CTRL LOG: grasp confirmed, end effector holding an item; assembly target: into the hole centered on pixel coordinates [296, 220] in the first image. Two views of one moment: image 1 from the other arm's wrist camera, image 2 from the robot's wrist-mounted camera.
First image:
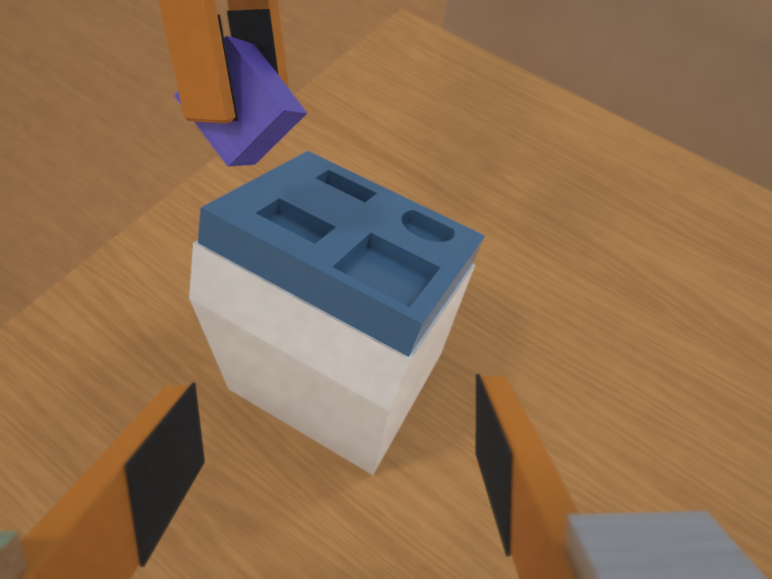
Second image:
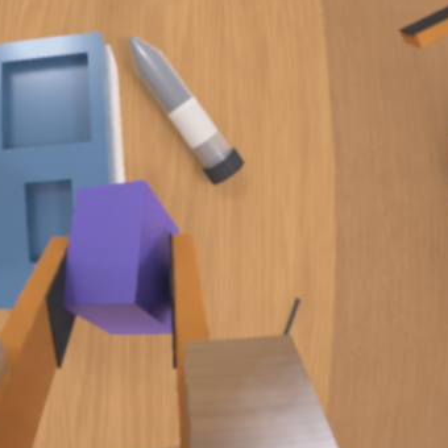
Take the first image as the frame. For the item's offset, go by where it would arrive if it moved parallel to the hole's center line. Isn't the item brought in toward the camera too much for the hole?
Yes

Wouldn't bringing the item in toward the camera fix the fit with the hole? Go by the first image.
No

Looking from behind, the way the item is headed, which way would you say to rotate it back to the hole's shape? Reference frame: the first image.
Counterclockwise.

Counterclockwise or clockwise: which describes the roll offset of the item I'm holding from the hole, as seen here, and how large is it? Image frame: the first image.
Clockwise, 3°.

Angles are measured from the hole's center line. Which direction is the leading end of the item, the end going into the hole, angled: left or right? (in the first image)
left

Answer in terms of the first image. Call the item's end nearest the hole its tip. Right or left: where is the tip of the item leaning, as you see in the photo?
left
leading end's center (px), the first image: (216, 131)
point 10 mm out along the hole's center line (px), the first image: (300, 201)
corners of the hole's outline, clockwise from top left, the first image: (255, 213), (279, 198), (336, 227), (314, 243)
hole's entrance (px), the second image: (50, 221)
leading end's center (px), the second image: (146, 282)
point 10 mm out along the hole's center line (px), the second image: (43, 221)
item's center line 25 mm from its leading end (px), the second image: (109, 247)
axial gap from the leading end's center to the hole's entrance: 44.9 mm
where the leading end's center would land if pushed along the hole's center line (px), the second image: (151, 265)
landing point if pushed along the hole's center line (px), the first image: (206, 234)

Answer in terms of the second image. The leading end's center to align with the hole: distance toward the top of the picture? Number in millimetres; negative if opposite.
16.1

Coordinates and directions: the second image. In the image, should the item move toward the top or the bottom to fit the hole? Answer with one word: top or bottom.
top
